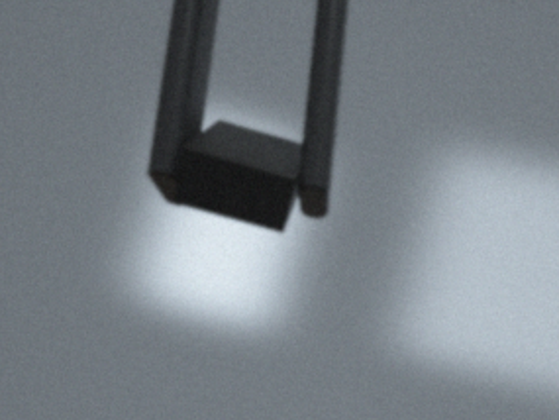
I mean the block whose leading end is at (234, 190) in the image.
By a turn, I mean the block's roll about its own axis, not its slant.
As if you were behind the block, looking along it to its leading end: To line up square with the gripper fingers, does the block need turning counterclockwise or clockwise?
Clockwise
